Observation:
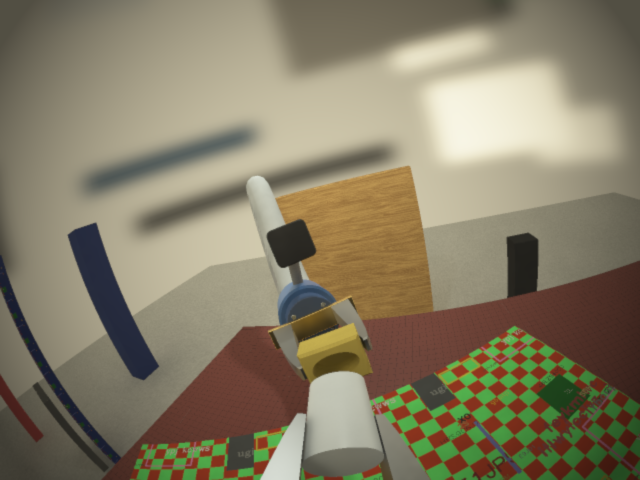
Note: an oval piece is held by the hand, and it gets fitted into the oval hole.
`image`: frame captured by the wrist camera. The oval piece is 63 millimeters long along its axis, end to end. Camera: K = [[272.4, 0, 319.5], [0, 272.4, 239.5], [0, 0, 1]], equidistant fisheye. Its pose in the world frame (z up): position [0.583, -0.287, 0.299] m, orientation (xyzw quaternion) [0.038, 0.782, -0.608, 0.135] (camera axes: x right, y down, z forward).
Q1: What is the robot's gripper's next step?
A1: Twist the oval piece 12° counterclockwise, as seen from its rear end. Then push it straight in.

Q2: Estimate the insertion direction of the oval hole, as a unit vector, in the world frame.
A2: [0.14, -0.97, -0.21]

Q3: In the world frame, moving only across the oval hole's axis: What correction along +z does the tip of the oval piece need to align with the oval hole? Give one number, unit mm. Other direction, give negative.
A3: 0.0

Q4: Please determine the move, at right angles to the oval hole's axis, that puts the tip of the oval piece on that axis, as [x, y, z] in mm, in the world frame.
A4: [-0.1, 0.0, 0.0]

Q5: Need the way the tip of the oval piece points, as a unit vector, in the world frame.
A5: [0.14, -0.97, -0.21]

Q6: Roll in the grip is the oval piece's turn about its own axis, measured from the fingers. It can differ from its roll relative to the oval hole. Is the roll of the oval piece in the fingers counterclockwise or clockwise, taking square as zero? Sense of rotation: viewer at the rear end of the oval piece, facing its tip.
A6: counterclockwise

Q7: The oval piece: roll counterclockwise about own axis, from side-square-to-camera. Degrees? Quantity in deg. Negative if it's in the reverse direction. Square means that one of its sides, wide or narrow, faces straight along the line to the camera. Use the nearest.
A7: 5
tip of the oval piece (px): (337, 384)
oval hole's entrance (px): (335, 366)
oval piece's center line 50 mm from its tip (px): (341, 442)
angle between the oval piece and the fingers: 0°
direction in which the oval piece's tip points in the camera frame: [0.02, -0.02, 1.00]
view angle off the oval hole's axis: 28°
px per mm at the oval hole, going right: 1.5
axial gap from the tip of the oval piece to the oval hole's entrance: 24.2 mm
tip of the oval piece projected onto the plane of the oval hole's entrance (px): (335, 366)
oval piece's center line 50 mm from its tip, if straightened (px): (341, 442)
